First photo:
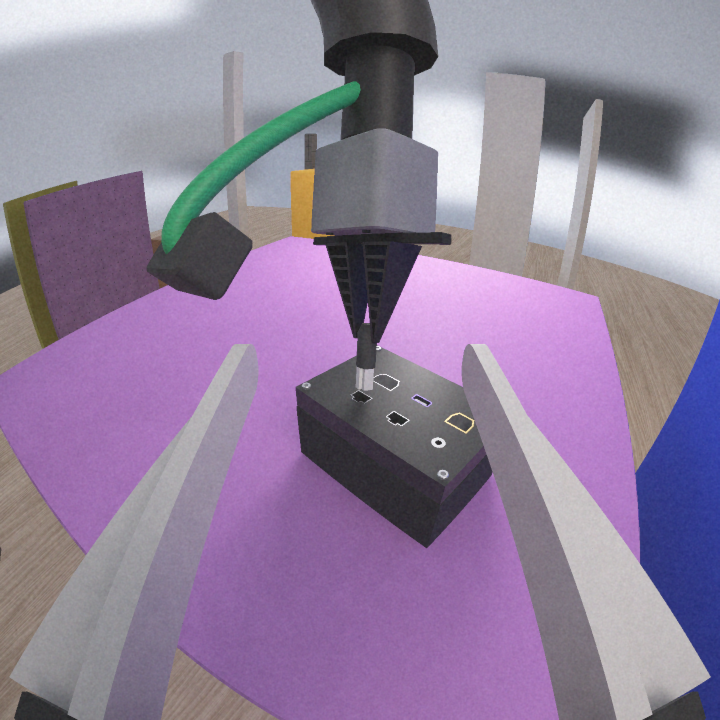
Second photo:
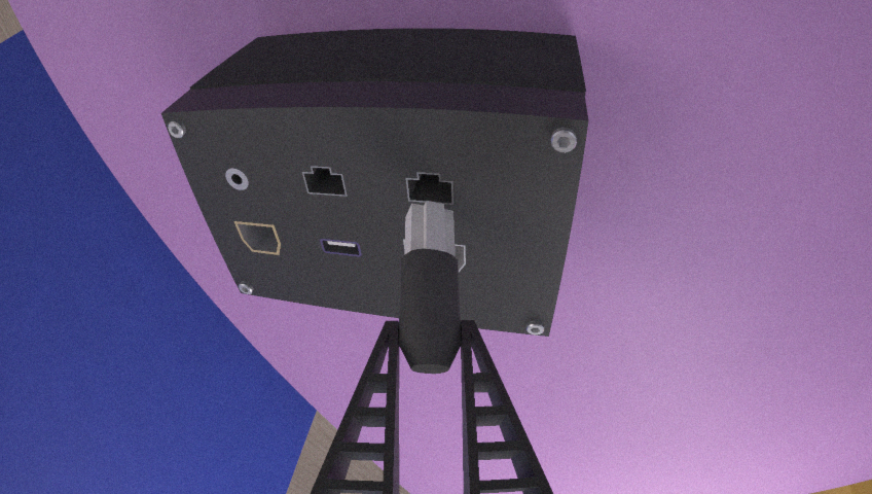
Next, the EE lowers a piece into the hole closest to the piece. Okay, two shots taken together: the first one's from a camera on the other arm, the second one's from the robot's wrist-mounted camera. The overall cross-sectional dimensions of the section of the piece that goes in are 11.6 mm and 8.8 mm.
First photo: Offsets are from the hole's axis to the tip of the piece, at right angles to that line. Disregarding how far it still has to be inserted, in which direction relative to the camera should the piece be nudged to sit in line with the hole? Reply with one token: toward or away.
toward

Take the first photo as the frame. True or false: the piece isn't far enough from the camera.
False

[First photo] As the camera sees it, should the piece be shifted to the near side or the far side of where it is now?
the near side

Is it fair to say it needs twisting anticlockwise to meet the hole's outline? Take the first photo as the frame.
Yes

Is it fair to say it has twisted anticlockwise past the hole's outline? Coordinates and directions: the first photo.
No

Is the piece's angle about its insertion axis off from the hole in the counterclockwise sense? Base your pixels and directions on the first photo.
No.

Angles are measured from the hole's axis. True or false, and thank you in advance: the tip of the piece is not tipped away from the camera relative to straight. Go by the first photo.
True

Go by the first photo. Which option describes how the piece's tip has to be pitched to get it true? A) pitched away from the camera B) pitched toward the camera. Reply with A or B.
A

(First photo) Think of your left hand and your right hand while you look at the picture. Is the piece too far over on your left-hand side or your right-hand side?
It's too far over on the right-hand side.
